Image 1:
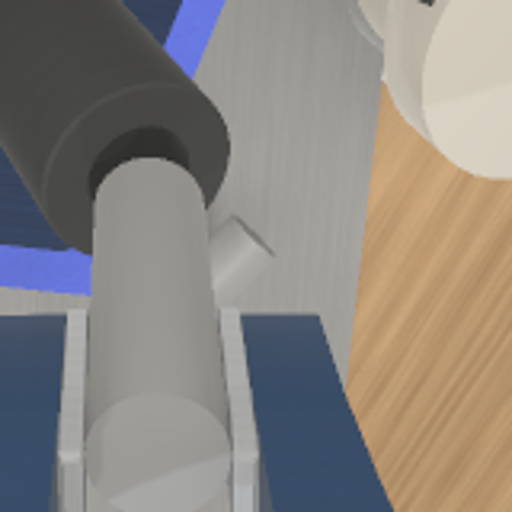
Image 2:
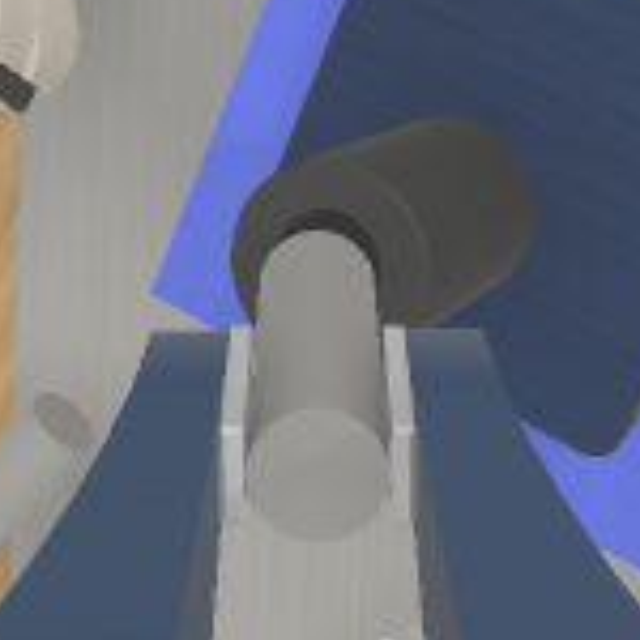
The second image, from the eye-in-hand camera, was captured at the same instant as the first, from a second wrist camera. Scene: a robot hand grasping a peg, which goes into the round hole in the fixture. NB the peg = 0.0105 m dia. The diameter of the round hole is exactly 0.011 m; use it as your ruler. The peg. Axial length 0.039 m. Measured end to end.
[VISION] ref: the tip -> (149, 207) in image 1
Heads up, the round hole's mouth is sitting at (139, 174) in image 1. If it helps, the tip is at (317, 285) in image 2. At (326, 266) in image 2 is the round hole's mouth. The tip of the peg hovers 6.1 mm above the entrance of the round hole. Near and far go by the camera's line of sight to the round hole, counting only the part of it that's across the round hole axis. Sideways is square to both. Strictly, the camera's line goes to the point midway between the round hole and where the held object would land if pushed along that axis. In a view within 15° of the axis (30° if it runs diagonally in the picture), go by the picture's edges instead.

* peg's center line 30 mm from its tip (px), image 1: (155, 386)
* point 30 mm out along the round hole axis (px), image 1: (280, 364)
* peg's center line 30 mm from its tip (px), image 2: (317, 424)
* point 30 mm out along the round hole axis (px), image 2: (187, 335)
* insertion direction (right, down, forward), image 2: [0.38, -0.05, 0.92]
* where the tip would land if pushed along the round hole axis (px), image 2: (341, 272)
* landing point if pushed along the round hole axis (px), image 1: (124, 174)

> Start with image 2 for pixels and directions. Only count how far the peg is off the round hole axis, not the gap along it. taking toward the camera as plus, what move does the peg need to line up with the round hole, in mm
-1.1 mm

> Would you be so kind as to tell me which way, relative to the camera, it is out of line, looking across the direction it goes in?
Toward the camera

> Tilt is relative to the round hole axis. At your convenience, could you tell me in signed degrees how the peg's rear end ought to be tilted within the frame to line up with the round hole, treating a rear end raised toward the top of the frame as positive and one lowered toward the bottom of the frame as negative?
+18.2°

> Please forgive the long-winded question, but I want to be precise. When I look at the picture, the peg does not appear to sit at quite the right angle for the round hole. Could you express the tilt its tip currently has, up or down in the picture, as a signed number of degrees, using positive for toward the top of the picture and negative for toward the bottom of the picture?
+18.2°

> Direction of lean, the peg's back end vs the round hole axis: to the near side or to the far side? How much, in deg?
near side, 15.7°

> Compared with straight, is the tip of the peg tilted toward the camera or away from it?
The tip is tilted 15.7° away from the camera.

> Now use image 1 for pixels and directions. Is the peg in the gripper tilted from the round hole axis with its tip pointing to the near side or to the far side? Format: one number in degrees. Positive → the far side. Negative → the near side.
18.9

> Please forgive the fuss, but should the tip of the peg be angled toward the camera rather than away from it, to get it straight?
Yes
